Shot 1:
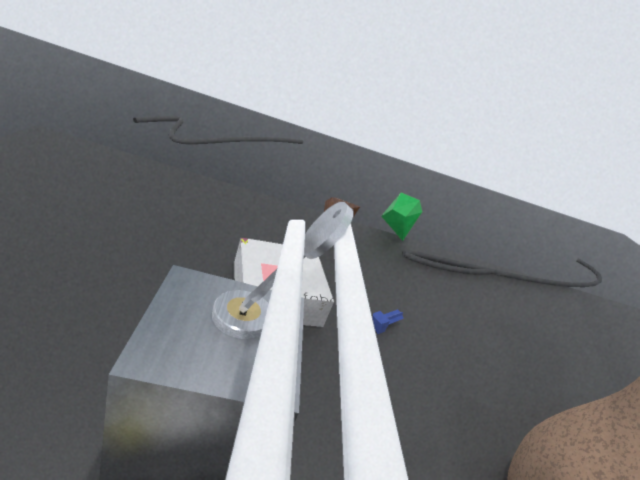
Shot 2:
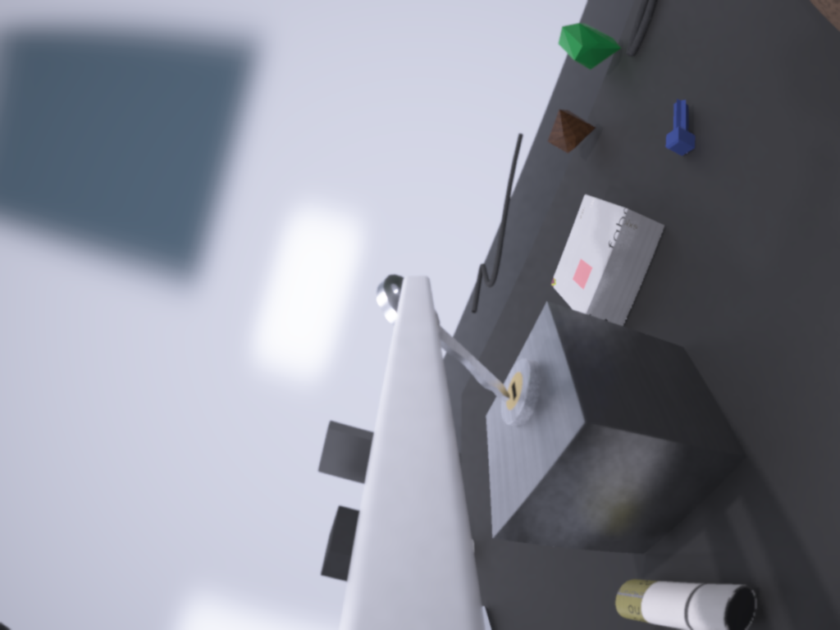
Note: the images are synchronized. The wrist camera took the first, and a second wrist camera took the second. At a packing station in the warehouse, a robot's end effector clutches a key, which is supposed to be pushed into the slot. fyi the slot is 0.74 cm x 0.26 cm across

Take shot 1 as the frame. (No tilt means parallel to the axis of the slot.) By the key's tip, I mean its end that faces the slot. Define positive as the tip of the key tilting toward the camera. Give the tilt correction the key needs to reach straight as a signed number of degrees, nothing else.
-7
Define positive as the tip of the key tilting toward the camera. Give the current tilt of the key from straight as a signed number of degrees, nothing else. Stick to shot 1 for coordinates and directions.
7
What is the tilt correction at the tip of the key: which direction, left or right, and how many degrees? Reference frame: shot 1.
Right, 27°
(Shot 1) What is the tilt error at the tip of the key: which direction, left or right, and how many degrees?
Left, 27°
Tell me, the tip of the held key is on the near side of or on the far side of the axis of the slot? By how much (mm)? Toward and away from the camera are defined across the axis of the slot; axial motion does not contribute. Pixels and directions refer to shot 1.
4 mm to the near side
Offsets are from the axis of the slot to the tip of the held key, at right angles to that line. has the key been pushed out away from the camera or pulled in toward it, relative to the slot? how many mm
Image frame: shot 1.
pulled in toward the camera, 4 mm
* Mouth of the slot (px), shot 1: (244, 308)
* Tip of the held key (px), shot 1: (241, 309)
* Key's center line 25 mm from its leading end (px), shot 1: (288, 264)
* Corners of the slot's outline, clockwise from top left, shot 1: (242, 301), (249, 303), (245, 316), (238, 314)
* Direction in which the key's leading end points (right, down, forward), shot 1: [-0.71, 0.66, 0.25]
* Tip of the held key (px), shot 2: (507, 398)
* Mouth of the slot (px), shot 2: (514, 390)
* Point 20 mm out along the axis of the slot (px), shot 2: (455, 375)
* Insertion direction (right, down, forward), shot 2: [0.96, 0.28, 0.10]
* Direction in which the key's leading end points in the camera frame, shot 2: [0.71, 0.66, 0.24]
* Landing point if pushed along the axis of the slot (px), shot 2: (514, 400)
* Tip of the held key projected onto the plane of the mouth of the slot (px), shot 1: (240, 314)
